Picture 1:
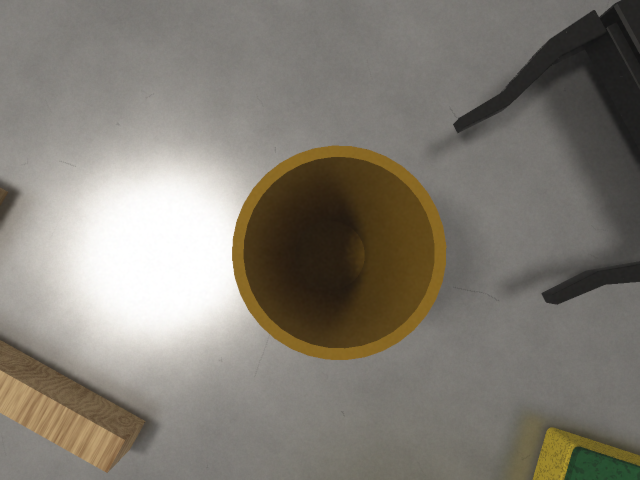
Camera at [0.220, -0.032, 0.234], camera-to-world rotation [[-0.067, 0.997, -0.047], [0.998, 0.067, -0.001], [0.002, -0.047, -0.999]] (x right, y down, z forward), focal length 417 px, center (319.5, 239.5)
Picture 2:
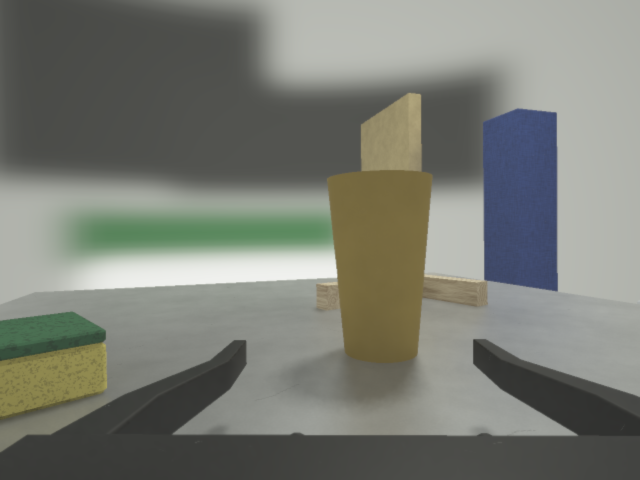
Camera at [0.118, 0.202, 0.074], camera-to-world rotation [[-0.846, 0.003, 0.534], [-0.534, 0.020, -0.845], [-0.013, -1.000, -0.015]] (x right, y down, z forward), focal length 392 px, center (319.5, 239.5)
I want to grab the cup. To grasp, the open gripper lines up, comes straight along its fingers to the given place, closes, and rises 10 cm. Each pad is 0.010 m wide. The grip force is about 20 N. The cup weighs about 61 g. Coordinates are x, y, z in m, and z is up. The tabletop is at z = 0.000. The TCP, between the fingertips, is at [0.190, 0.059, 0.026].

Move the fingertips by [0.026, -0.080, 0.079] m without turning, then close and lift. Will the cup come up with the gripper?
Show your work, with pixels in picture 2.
Open fingertips: [303, 184] and [454, 181]
Their height above the table: 0.105 m
Way in: clear.
The fingers overlap it by 0.028 m from their tips.
Width at the pads: 0.062 m
Once gripped, the pads press on it about 10° from head-on.
Weight: about 61 g
Center of mass: [379, 266]
The pads can hold that.
Answer: Yes.
